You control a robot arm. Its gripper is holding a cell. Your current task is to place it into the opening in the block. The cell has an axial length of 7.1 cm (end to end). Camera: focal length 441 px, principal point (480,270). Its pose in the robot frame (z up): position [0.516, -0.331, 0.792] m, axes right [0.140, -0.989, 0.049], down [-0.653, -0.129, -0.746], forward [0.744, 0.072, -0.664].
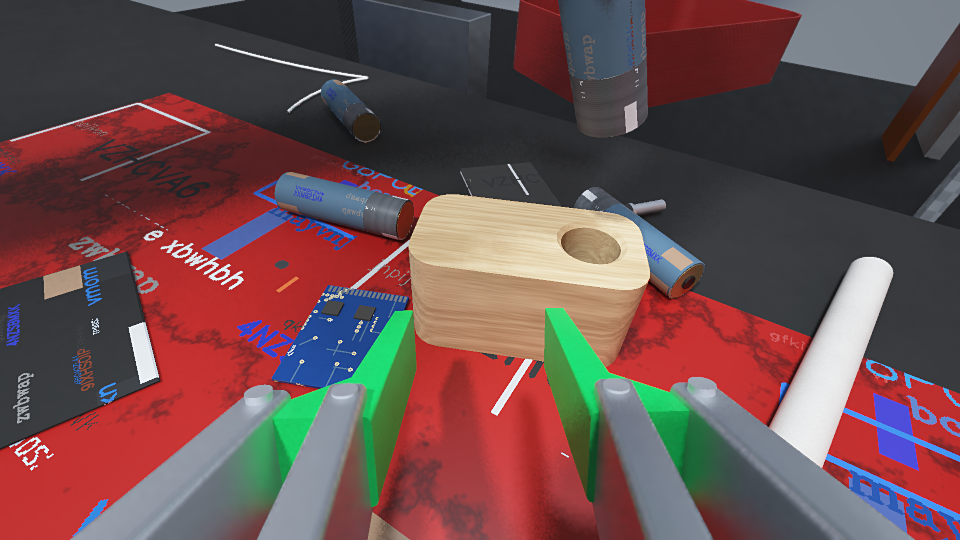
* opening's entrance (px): (591,241)
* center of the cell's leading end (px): (611,118)
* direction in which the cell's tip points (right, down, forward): [0.29, 0.66, 0.70]

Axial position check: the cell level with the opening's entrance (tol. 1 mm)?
no
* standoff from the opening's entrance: 45 mm
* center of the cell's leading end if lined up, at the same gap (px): (624,124)
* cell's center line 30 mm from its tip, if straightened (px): (639,7)
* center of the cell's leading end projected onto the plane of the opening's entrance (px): (582,235)

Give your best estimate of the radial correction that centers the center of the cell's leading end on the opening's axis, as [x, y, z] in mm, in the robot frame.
[-3.2, -3.5, 0.0]

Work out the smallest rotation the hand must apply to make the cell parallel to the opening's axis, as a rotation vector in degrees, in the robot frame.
[19, 8, 0]

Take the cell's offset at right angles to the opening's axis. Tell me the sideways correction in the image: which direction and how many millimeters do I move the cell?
Right, 4 mm

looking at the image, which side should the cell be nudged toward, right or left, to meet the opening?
right

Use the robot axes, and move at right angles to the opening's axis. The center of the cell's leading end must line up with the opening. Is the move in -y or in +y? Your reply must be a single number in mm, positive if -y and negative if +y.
3

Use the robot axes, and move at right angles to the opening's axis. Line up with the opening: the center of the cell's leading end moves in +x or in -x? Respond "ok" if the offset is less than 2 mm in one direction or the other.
-x

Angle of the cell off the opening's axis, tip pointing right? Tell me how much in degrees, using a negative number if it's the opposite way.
17

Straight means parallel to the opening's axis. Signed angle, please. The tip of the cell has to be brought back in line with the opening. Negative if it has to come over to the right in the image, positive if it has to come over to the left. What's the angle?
17°

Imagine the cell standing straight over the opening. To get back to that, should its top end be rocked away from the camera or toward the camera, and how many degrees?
Away from the camera, 11 degrees.

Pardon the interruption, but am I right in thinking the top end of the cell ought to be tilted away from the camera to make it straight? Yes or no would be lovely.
Yes

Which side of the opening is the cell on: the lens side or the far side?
the far side

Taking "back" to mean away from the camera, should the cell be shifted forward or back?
forward
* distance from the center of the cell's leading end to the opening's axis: 5 mm
